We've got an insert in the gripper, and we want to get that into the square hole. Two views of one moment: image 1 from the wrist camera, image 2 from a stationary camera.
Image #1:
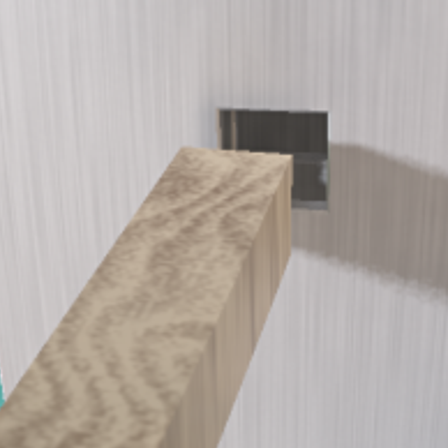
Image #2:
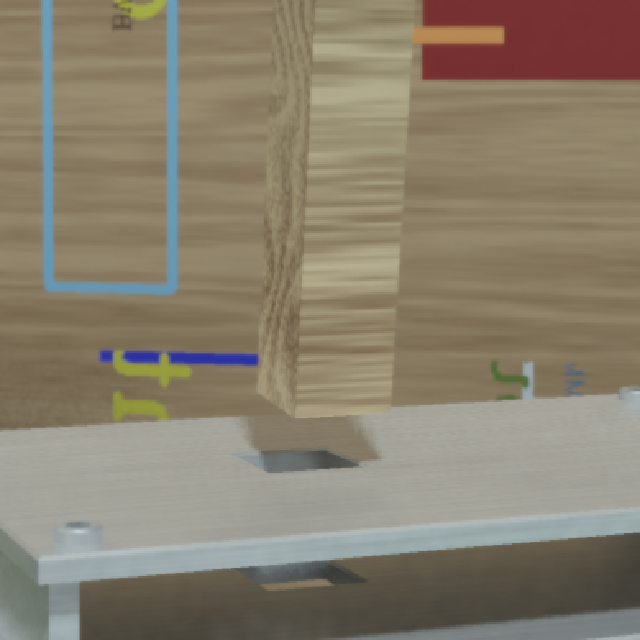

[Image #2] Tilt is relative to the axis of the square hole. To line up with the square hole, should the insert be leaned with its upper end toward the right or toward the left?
Its upper end should be leaned toward the left.
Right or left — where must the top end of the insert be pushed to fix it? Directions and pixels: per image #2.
It must be pushed to the left.
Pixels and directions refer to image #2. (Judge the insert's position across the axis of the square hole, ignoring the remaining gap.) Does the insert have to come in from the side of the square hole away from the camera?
No
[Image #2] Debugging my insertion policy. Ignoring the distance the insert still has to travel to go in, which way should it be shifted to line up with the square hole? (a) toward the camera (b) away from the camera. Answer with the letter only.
b
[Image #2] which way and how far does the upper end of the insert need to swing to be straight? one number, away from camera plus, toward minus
+6°
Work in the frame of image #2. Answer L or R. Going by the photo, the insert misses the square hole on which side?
R
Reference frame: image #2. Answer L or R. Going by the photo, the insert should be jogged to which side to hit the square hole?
L
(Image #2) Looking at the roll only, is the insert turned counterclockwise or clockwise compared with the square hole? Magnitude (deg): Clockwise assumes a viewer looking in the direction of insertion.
0 deg
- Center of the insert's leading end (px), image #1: x=236, y=201
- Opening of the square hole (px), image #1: x=273, y=161
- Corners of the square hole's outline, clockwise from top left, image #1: x=219, y=110, x=328, y=113, x=326, y=211, x=221, y=207
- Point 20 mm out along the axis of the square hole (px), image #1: x=255, y=247
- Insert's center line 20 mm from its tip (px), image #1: x=187, y=296
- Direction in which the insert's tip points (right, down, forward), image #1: [0.20, -0.30, 0.93]
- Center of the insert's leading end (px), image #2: x=322, y=402
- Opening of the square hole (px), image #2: x=299, y=459
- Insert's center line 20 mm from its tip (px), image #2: x=331, y=233
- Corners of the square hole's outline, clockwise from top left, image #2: x=233, y=453, x=325, y=447, x=367, y=465, x=271, y=472
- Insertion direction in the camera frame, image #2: [0.00, 0.99, 0.12]
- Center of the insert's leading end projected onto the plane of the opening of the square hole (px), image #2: x=321, y=463
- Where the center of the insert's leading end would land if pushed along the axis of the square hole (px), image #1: x=244, y=172
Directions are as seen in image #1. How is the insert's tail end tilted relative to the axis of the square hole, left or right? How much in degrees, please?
6 deg left
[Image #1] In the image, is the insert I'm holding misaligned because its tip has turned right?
Yes
